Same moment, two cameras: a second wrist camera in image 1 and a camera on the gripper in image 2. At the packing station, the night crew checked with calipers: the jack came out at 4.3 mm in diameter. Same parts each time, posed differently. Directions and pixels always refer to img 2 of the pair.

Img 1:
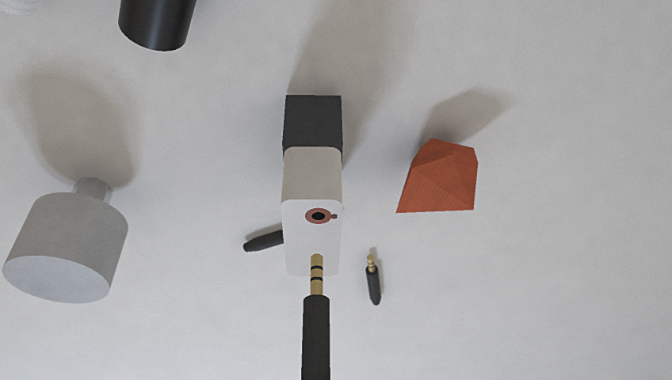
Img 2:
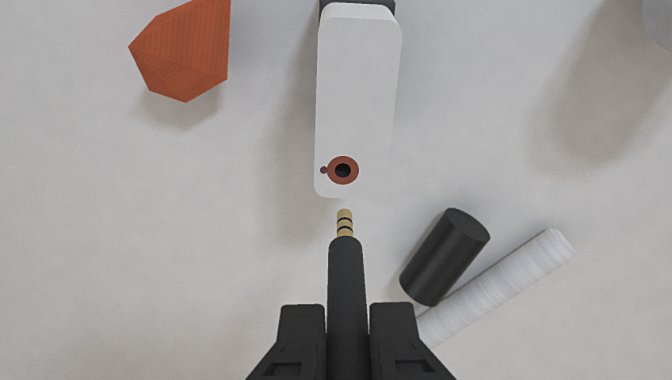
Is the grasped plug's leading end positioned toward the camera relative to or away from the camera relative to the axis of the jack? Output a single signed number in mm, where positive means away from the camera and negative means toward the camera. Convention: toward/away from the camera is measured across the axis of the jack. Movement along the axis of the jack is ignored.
+3.0
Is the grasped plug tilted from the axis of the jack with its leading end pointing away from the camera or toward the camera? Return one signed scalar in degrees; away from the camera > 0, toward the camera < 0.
0
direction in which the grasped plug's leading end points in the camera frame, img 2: [0.00, -0.49, 0.87]

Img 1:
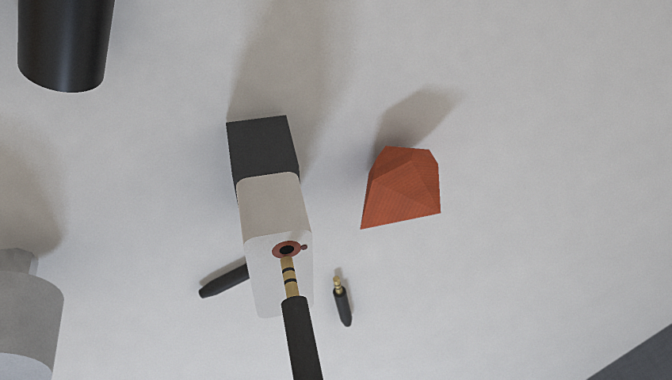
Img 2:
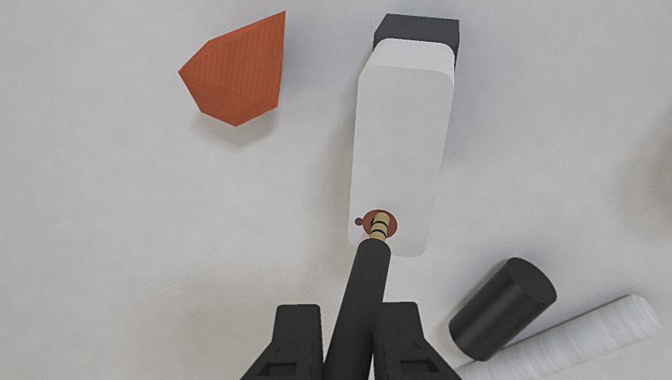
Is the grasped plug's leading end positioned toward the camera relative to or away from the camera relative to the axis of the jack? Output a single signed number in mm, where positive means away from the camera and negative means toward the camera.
-2.7
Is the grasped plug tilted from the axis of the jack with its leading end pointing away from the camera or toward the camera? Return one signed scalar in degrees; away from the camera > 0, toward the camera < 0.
+2
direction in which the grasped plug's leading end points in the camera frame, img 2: [0.20, -0.46, 0.86]

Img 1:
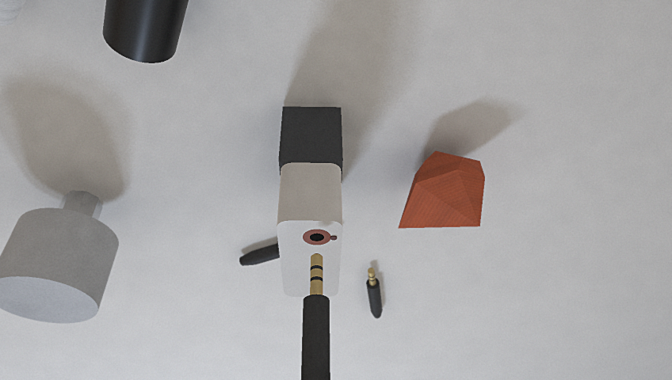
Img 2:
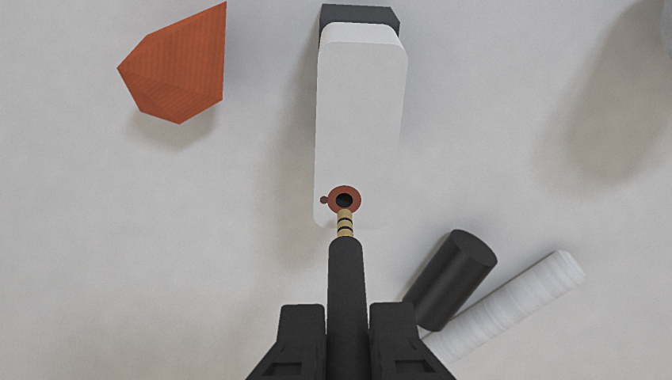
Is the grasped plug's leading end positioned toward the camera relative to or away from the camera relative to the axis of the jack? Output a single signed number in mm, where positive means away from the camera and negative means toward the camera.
0.0
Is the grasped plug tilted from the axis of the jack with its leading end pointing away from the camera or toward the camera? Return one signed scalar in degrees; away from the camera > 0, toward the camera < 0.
0
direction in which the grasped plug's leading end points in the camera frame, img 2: [0.00, -0.49, 0.87]

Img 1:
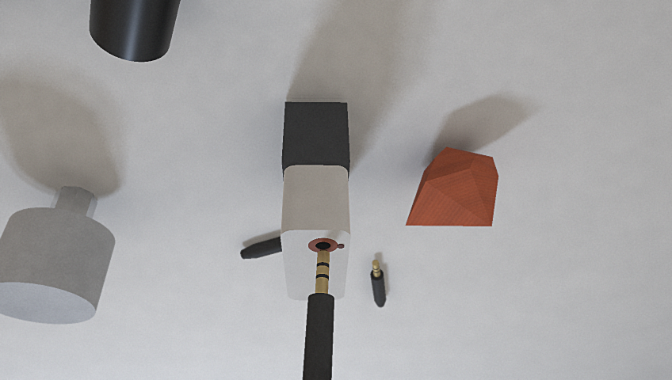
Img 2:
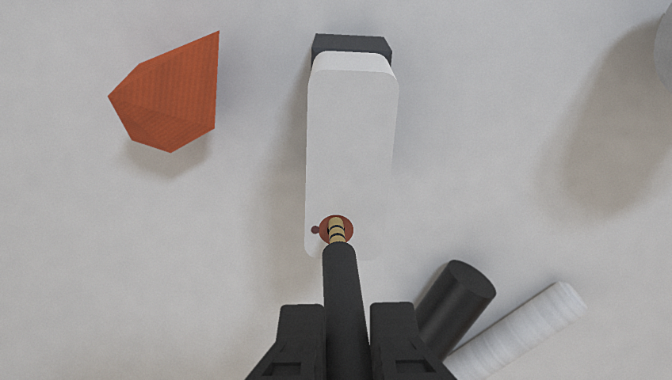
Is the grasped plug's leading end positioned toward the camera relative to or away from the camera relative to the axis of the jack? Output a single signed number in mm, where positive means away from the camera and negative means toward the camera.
-2.5
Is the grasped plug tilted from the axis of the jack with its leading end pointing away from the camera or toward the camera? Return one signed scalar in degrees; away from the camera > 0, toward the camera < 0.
0
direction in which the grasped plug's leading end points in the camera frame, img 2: [-0.05, -0.43, 0.90]
